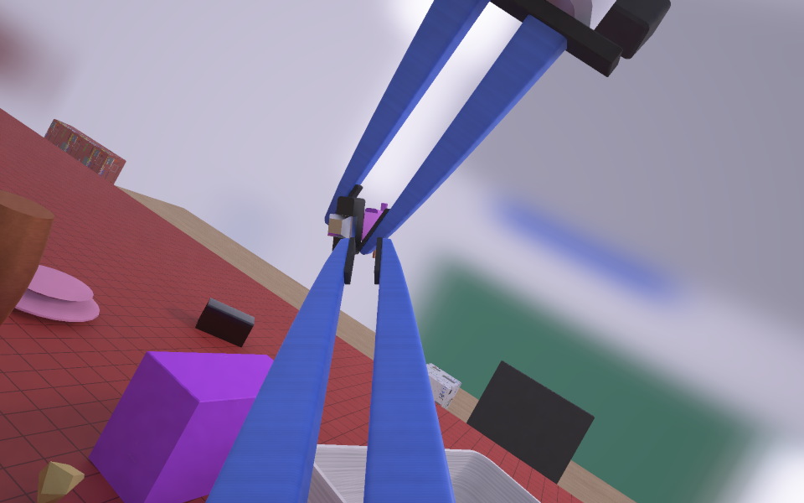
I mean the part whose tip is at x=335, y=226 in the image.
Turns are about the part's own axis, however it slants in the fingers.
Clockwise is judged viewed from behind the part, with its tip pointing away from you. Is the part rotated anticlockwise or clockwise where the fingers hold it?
Clockwise
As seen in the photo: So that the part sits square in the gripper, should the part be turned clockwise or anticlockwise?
Clockwise
